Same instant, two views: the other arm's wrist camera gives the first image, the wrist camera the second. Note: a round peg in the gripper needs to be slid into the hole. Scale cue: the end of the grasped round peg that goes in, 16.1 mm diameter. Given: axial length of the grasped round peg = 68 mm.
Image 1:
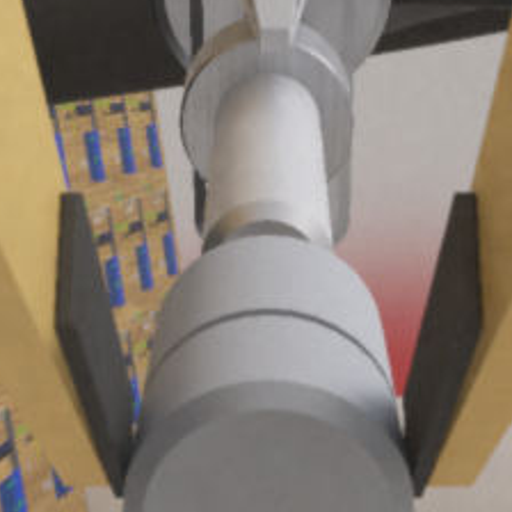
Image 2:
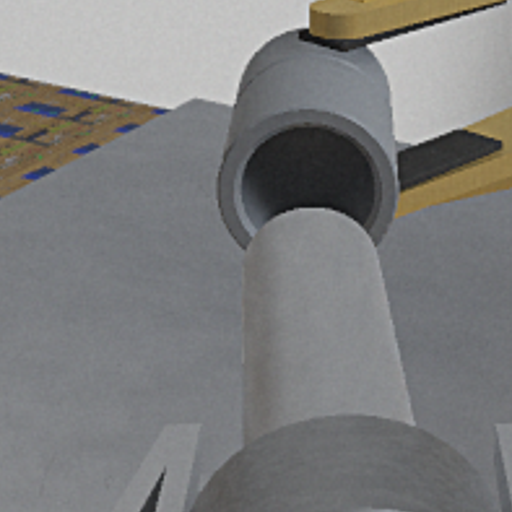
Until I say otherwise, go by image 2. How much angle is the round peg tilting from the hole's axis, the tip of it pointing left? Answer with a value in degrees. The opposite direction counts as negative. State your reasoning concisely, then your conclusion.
Tip at x=310, y=264
30 mm back along its center line: x=324, y=396
If it were straight, that would be at x=302, y=396
The difference has a component of 22.4 px right
At about 10.18 px/mm, that's 22.4 / 10.18 = 2.2 mm
Its rear end leans asin(2.2 / 30) = 4° that way, so its tip points left
Answer: 4
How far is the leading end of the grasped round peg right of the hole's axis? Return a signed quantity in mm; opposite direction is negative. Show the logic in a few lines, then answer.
Tip at x=310, y=264, hole at x=307, y=192
Gap along the axis ≈ 21.7 mm
Pushed straight in, it lands at x=314, y=193
Its miss has a component of 6.4 px right
Scale that way ≈ 7.56 px/mm
Offset = 6.4 / 7.56 = 0.8 mm
Answer: 0.8
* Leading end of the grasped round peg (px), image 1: x=267, y=269
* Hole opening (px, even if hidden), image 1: x=268, y=343
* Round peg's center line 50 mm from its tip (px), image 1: x=266, y=135
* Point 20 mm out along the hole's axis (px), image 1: x=268, y=280
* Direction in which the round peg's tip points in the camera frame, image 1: [0.00, 0.49, -0.87]
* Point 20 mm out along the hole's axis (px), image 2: x=303, y=257
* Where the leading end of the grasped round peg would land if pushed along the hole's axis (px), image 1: x=266, y=336
